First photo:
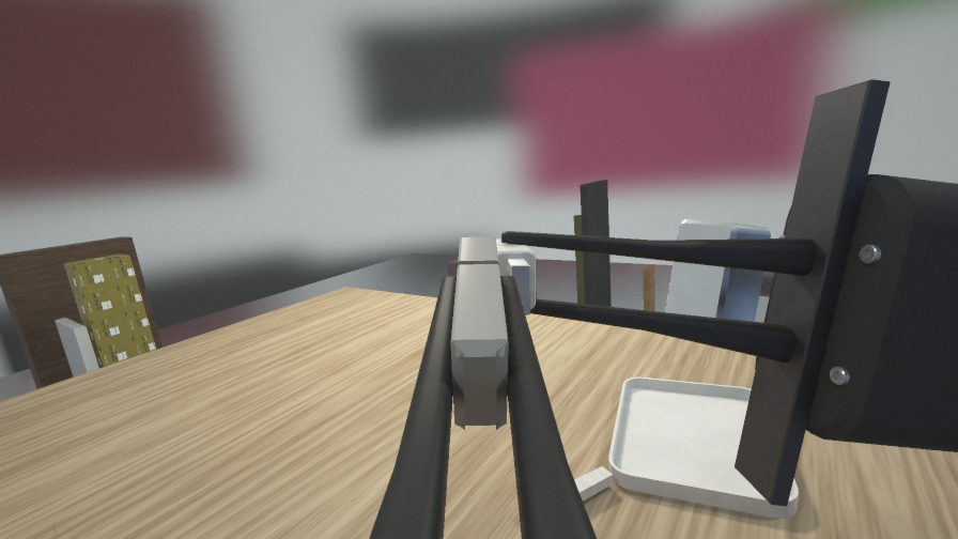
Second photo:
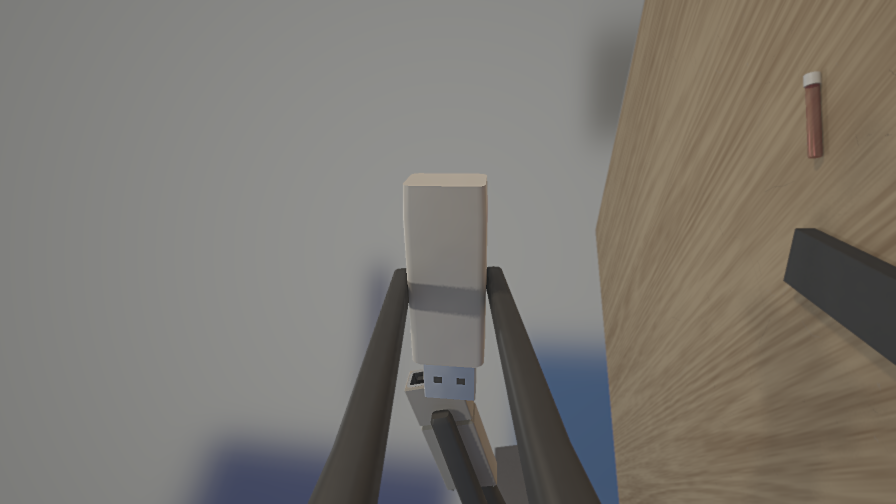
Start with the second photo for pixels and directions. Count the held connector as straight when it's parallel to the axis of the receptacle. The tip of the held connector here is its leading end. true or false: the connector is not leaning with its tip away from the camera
false
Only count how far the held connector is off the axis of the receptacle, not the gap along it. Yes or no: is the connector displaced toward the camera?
Yes
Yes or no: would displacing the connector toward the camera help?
No
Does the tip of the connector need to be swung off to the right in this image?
Yes.
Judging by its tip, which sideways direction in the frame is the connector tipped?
Left
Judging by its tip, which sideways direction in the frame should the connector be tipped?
Right
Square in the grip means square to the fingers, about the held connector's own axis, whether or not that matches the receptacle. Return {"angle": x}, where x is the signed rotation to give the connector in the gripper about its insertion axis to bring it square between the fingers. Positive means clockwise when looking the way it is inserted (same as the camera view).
{"angle": -8}
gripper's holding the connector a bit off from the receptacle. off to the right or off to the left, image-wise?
to the right
